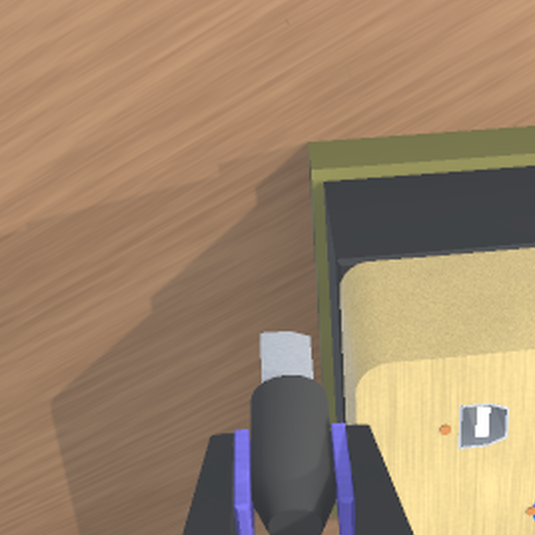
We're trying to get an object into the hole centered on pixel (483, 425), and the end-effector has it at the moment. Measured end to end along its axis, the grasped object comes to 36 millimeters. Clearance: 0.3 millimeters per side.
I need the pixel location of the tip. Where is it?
(286, 351)
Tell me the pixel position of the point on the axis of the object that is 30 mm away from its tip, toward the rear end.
(293, 493)
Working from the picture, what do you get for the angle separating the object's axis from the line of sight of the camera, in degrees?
38 deg
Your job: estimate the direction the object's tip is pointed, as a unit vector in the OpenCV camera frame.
[-0.03, -0.45, 0.89]
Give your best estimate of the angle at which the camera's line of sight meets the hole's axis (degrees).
39 deg
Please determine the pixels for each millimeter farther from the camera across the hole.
4.5
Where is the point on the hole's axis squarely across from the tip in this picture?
(493, 455)
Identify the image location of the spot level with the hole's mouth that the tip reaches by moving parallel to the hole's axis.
(285, 322)
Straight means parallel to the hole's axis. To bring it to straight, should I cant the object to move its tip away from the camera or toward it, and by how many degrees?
Tip away from the camera, 5°
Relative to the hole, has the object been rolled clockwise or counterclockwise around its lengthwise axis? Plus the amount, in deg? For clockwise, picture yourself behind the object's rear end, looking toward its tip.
0 deg
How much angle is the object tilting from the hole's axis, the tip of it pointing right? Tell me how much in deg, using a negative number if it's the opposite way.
1
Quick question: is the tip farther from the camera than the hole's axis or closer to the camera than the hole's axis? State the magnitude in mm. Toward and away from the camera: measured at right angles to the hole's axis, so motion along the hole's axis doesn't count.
Closer, 28.5 mm
